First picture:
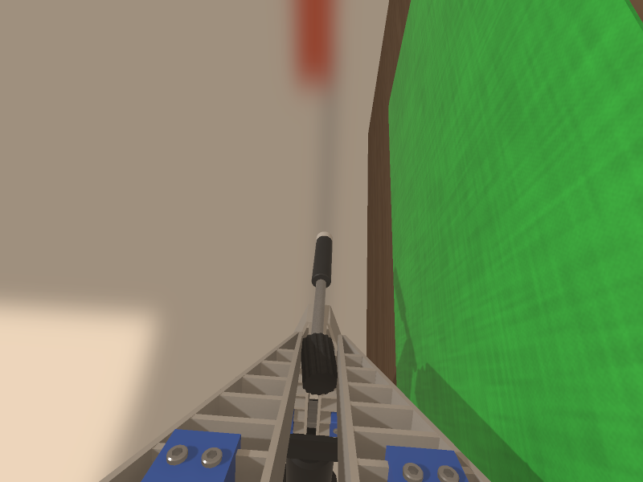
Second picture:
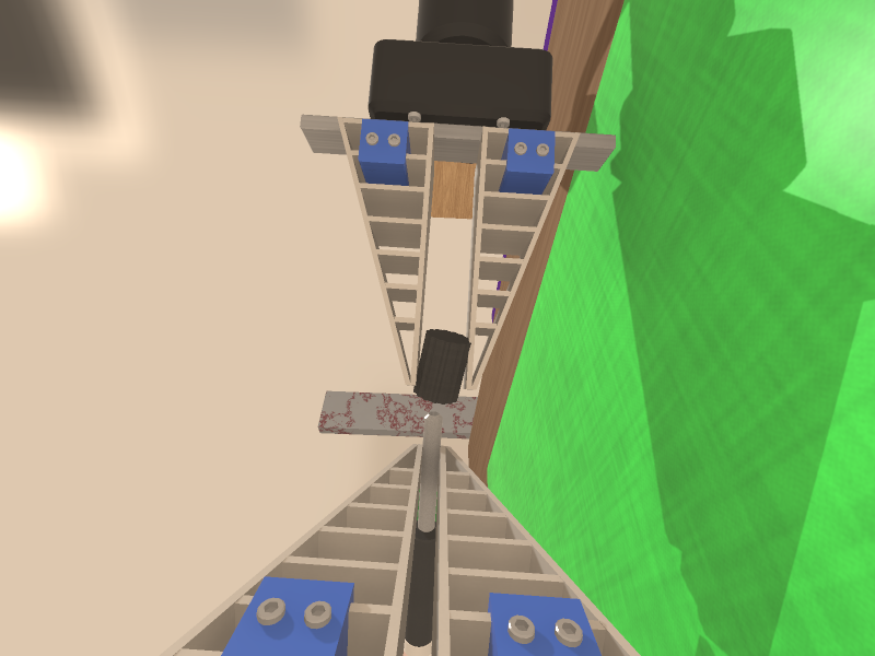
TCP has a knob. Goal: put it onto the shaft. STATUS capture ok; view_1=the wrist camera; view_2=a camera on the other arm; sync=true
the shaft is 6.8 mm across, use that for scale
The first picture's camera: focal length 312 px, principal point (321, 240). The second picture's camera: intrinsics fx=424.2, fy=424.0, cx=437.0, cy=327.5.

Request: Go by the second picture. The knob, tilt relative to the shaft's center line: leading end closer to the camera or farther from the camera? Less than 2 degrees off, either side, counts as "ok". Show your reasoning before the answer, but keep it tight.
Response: If it were straight, the knob would be seen about 68° from end-on
It's seen about 68° from end-on
Its rear end leans 68 - 68 = 0°
So: ok
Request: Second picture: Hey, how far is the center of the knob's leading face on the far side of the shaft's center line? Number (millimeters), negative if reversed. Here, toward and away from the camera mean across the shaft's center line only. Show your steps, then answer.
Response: The second picture: leading end at (435, 394), shaft at (433, 413)
The first picture: leading end at (316, 344), shaft at (316, 339)
Let g be the gap along the axis, d the offset away from the second picture's camera, and s the offset to the right in the second picture
s ≈ 0.1 mm
In the second picture it looks 7.2 mm out along the axis: 0.91 g + 0.42 d = 7.2
In the first picture it looks 2.2 mm out along the axis: 0.76 g - 0.65 d - 0.01 s = 2.2
Solving: g = 6.2 mm, d = 3.8 mm
So: 3.8
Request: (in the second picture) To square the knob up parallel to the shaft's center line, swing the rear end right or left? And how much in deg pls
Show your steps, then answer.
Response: Leading end at (435, 394)
20 mm back along its center line: (447, 344)
If it were straight, that would be at (438, 343)
The difference has a component of 8.4 px right
At about 2.74 px/mm, that's 8.4 / 2.74 = 3.1 mm
Its rear end leans asin(3.1 / 20) = 9° that way, so its leading end points left
So: 9 degrees left
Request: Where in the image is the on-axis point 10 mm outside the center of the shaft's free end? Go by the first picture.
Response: (315, 354)
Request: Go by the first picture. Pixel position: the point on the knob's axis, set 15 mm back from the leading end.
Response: (319, 369)
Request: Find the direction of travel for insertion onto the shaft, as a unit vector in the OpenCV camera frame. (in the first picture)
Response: [0.05, -0.52, 0.85]
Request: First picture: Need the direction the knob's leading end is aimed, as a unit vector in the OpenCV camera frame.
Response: [-0.10, -0.52, 0.85]
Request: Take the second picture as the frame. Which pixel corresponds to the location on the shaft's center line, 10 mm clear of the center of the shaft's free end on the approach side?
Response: (435, 388)
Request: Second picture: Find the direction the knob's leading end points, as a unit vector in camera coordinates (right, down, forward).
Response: [-0.22, 0.95, 0.23]
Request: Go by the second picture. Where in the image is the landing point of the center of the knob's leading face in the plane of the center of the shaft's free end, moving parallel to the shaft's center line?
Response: (434, 409)
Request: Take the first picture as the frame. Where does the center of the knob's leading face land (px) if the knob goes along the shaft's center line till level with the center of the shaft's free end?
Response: (317, 334)
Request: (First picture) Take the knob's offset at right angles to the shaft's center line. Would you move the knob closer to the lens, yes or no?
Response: No
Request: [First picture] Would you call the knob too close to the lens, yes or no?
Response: Yes
